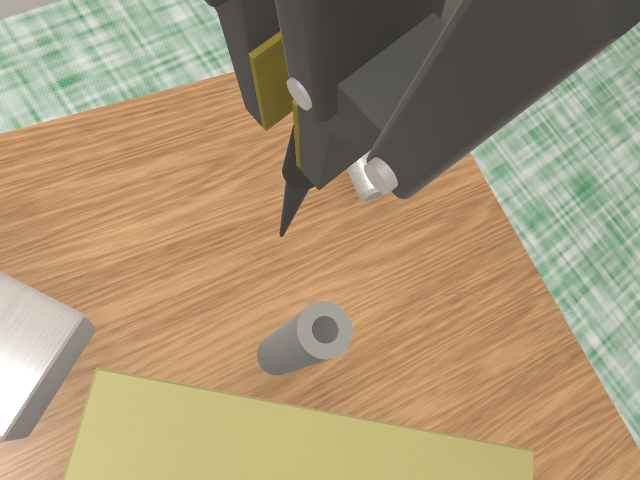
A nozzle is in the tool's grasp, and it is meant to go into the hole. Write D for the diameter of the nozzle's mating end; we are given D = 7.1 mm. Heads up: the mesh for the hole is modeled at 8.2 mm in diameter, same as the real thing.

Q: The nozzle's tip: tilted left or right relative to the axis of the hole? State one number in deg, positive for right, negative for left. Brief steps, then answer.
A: Tip at (281, 234)
30 mm back along its center line: (297, 186)
If it were straight, that would be at (305, 197)
The difference has a component of 8.4 px left
At about 3.83 px/mm, that's 8.4 / 3.83 = 2.2 mm
Its rear end leans asin(2.2 / 30) = 4° that way, so its tip points right
=> 4
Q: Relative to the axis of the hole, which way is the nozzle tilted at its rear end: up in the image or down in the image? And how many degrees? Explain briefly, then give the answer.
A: Tip at (281, 234)
30 mm back along its center line: (297, 186)
If it were straight, that would be at (305, 197)
The difference has a component of 11.0 px up in the image
At about 3.61 px/mm, that's 11.0 / 3.61 = 3.0 mm
Its rear end leans asin(3.0 / 30) = 6° that way, so its tip points down in the image
=> Up, 6 degrees
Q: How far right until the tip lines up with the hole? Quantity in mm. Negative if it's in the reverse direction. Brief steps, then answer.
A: Tip at (281, 234), hole at (325, 329)
Gap along the axis ≈ 0.2 mm
Pushed straight in, it lands at (281, 235)
Its miss has a component of 44.4 px left
Scale that way ≈ 3.21 px/mm
Offset = 44.4 / 3.21 = 13.8 mm
=> 13.8
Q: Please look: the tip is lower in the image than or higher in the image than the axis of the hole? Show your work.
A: Tip at (281, 234), hole at (325, 329)
Gap along the axis ≈ 0.2 mm
Pushed straight in, it lands at (281, 235)
Its miss has a component of 91.8 px up in the image
Scale that way ≈ 3.22 px/mm
Offset = 91.8 / 3.22 = 28.5 mm
=> Higher
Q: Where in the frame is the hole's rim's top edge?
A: (325, 315)
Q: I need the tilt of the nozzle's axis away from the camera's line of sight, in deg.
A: 26 degrees
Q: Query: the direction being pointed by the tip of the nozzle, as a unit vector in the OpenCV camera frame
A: [-0.19, 0.40, 0.90]
